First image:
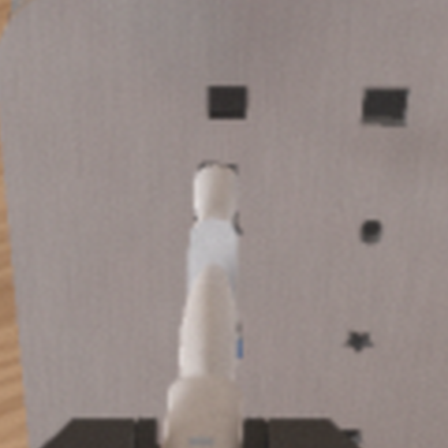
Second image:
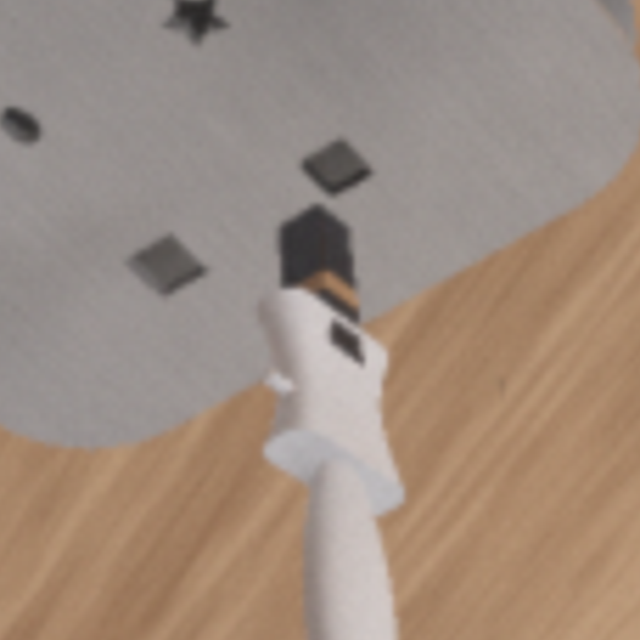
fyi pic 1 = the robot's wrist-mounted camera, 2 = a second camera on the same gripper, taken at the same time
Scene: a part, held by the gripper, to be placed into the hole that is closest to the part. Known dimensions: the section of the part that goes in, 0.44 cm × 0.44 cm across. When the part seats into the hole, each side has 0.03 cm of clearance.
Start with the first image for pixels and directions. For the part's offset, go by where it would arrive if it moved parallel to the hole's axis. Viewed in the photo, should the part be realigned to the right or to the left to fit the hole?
Right

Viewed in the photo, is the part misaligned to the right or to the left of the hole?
Left

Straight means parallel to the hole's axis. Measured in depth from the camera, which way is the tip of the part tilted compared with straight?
Away from the camera

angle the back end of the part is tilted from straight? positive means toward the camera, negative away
+12°

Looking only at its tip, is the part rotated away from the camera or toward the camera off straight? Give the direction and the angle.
Away from the camera, 12°

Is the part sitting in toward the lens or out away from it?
out

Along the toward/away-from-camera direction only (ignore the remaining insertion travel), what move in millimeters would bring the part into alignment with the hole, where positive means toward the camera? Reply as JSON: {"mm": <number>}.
{"mm": 3}
